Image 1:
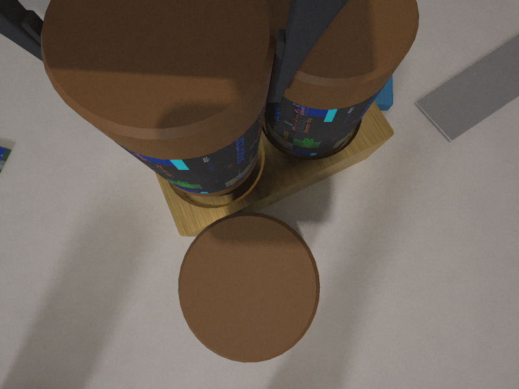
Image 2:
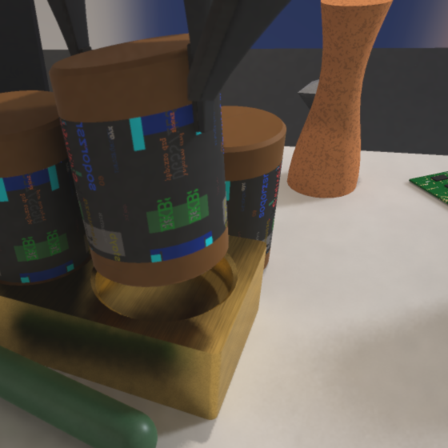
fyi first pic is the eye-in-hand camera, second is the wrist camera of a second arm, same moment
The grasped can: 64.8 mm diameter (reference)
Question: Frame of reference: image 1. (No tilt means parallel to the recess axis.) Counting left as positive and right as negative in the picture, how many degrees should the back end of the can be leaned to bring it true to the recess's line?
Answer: 8°

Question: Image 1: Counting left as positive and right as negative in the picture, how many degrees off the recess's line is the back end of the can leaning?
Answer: -8°

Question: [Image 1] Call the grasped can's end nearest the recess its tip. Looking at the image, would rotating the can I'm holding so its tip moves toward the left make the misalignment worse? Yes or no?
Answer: Yes

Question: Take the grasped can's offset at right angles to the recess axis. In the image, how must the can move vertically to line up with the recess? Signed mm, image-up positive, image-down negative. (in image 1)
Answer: -1.4 mm

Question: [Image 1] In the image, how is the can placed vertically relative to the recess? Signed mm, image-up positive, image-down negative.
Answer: +1.4 mm

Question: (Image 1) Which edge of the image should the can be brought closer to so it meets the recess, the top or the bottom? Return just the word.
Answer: bottom
